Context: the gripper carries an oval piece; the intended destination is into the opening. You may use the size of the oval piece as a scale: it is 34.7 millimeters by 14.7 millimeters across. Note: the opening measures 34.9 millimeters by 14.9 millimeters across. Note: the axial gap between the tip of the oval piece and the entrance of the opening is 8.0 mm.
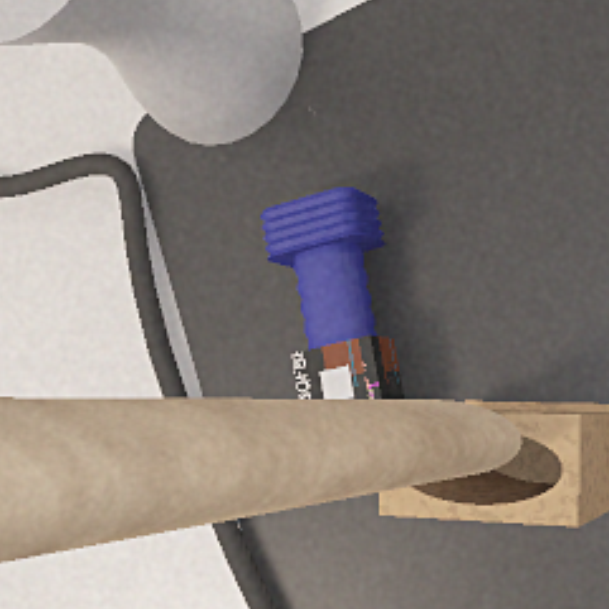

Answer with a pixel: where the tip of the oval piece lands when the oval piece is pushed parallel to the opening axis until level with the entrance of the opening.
(449, 436)
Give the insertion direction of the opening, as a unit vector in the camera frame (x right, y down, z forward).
[0.31, 0.08, 0.95]
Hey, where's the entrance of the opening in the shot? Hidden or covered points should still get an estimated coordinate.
(476, 466)
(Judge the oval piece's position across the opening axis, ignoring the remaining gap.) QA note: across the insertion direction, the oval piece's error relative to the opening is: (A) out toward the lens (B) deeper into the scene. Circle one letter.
B
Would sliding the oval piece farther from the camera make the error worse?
Yes
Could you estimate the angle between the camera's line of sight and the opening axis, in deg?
18 deg
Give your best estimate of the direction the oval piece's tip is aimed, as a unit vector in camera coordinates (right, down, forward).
[0.35, 0.08, 0.93]
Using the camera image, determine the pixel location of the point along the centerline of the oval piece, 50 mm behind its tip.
(302, 449)
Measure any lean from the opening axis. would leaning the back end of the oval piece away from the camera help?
no
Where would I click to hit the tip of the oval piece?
(435, 438)
